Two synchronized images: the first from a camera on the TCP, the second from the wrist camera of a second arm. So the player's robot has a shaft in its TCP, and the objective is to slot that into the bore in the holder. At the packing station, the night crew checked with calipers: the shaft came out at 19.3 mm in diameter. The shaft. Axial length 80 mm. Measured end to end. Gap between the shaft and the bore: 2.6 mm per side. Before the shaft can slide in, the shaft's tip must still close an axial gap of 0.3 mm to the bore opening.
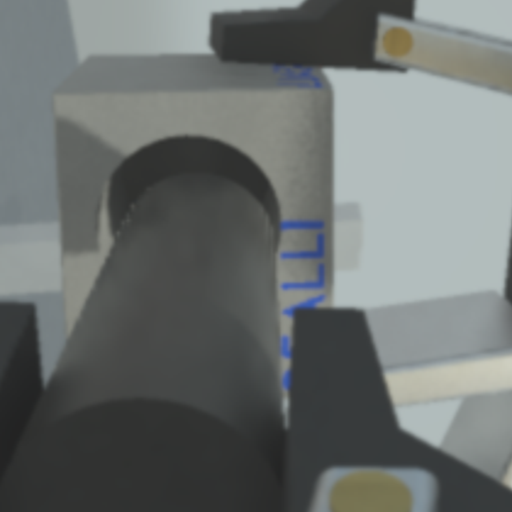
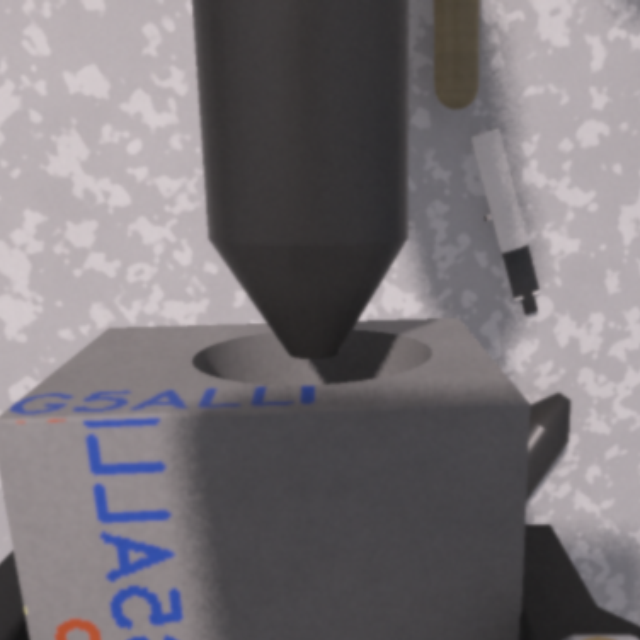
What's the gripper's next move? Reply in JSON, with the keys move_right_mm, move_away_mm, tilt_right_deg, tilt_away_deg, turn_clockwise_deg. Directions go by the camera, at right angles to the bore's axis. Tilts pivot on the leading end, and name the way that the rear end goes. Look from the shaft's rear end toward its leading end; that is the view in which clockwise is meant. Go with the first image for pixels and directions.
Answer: {"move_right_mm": -1.6, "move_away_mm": 0.2, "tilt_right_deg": 2, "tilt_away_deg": 1, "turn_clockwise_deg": 0}
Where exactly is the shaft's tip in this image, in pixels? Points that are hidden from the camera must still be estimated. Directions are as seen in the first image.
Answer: (201, 225)
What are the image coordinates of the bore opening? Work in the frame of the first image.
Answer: (189, 225)
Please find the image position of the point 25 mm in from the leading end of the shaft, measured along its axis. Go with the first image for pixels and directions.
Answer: (190, 282)
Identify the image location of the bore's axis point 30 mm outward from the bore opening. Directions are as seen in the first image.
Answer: (180, 300)
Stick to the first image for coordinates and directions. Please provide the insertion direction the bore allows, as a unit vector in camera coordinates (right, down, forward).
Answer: [-0.07, -0.20, 0.98]
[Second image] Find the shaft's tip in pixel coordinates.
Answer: (313, 354)
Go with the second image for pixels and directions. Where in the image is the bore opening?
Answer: (313, 353)
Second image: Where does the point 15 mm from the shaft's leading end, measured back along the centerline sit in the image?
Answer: (308, 200)
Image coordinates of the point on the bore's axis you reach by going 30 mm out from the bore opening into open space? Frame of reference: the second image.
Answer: (298, 33)
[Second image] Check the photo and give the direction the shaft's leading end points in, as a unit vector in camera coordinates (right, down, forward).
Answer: [0.00, 0.95, 0.30]
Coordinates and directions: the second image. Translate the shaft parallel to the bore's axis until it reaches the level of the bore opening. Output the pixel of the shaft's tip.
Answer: (313, 357)
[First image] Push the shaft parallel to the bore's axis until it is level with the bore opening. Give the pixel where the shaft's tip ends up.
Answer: (201, 225)
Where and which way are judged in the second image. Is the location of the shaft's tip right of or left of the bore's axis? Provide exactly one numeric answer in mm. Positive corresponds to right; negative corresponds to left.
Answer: 0.0
